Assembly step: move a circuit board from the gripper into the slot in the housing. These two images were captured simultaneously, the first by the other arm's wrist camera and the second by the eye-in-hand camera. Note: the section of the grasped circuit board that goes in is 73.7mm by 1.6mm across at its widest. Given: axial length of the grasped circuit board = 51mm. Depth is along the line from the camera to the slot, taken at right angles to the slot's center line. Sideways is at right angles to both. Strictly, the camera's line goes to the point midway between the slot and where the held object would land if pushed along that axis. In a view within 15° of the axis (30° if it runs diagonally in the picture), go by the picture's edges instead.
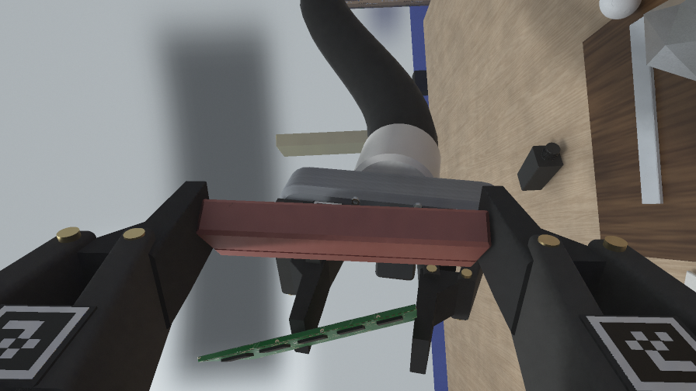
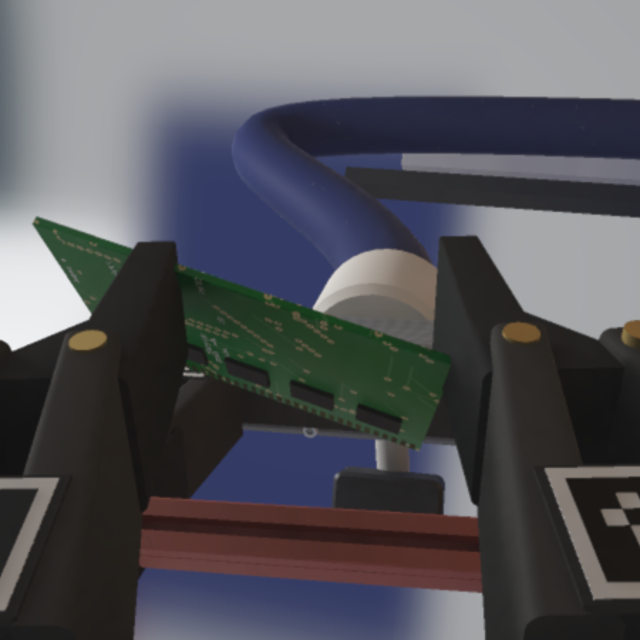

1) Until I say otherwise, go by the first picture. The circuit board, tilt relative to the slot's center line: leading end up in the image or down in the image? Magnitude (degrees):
3° down
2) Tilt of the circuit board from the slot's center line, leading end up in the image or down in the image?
Down
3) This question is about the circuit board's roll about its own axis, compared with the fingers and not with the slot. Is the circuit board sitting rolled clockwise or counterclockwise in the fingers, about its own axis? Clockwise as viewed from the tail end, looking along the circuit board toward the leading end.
Clockwise
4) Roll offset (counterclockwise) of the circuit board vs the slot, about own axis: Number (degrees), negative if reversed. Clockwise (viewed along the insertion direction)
-15
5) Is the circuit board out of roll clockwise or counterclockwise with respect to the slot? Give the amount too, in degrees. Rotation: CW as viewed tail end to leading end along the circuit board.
15° clockwise
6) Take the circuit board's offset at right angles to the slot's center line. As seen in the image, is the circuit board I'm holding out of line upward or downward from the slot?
downward
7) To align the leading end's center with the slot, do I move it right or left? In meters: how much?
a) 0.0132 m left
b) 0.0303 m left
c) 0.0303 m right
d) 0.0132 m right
d
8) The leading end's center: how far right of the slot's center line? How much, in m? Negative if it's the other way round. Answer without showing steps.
-0.0132
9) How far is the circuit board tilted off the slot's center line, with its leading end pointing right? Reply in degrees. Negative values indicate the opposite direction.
-7
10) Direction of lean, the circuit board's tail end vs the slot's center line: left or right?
Right
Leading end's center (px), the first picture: (304,333)
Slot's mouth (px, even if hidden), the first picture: (345,245)
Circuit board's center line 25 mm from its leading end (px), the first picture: (321,335)
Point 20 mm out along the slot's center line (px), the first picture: (347,260)
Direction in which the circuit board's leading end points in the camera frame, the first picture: [-0.15, -0.34, -0.93]
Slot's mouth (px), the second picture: (302,532)
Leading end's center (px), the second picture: (259,390)
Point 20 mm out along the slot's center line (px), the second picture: (287,507)
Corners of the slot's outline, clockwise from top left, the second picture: (131,513), (486,536), (487,552), (128,528)
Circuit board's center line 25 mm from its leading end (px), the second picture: (249,348)
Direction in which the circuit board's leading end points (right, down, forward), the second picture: [0.00, 0.45, 0.89]
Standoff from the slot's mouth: 0.0066 m
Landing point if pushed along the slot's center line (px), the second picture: (264,401)
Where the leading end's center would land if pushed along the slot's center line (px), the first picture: (302,331)
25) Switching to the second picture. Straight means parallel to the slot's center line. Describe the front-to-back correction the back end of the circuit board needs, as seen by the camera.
Leaning away from the camera
